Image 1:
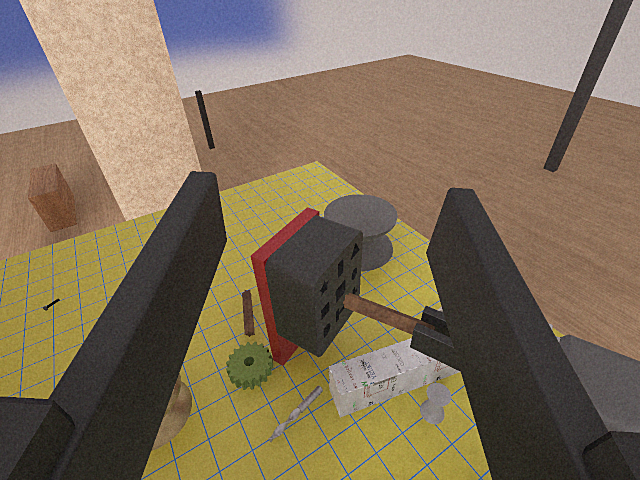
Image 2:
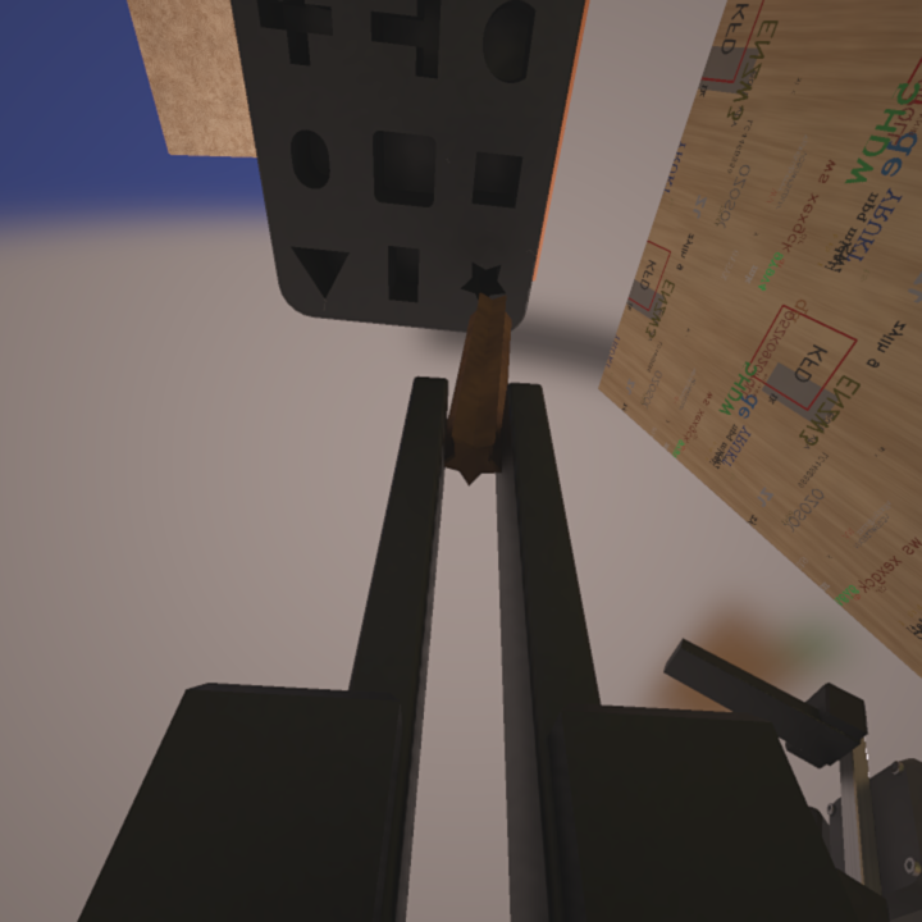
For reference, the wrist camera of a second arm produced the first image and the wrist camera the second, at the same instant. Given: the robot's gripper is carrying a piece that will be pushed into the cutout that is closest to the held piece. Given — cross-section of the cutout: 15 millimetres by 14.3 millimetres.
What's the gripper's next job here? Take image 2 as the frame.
Tilt the piece's back end 4° right, pivoting on its leading end. Roll it 2° clockwise, as seen from its back end. Move the piece 2.1 mm left. Then push it straight in.
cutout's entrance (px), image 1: [324, 287]
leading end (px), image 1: [345, 299]
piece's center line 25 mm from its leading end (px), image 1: [376, 311]
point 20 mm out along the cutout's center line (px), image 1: [346, 297]
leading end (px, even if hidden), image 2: [491, 310]
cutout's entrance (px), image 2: [484, 283]
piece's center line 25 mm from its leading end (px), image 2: [486, 351]
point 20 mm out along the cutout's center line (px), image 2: [484, 309]
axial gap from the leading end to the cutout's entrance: 20.7 mm
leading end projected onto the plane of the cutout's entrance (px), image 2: [490, 284]
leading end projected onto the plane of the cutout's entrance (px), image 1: [323, 289]
